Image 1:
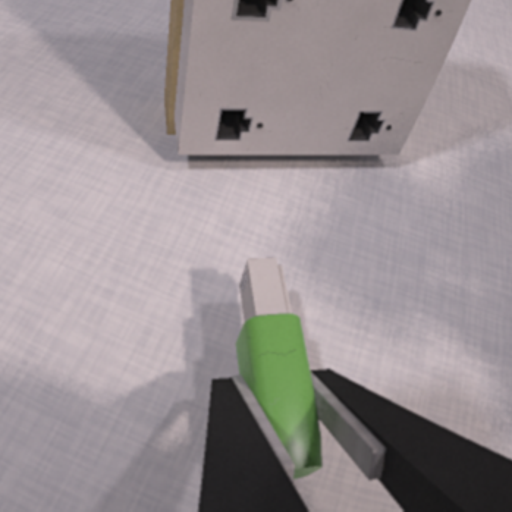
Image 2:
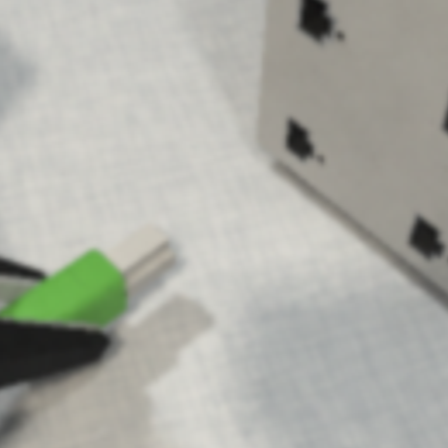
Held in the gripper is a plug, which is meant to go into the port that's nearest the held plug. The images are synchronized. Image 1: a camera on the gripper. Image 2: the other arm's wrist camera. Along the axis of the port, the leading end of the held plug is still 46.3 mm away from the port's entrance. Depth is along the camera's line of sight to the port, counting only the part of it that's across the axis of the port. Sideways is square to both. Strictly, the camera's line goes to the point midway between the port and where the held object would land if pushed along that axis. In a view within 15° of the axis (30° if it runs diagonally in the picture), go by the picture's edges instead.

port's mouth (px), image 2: (297, 140)

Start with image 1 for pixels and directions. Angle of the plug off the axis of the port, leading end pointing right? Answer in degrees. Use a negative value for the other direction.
0.0
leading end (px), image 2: (160, 244)
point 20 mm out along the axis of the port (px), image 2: (241, 181)
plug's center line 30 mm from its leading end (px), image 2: (58, 315)
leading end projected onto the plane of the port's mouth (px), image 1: (230, 128)
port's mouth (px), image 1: (230, 124)

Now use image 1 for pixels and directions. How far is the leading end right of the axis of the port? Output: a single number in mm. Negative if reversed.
0
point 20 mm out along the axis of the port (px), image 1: (241, 178)
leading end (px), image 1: (256, 271)

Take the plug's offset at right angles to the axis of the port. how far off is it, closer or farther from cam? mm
farther, 2 mm

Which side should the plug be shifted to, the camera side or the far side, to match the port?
The camera side, 2 mm.
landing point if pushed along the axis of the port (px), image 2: (296, 144)
